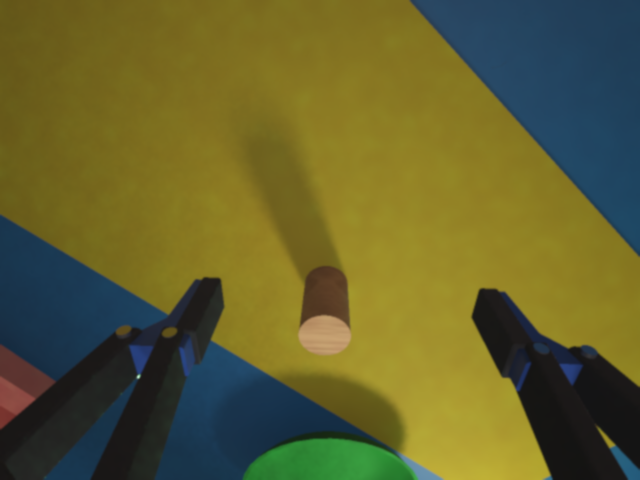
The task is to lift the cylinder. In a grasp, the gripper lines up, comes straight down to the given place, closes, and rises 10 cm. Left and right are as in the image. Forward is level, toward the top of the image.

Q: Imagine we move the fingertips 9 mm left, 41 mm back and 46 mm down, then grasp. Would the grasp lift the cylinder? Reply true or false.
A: true

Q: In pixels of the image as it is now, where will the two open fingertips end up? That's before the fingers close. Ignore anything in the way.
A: (238, 302) and (418, 309)
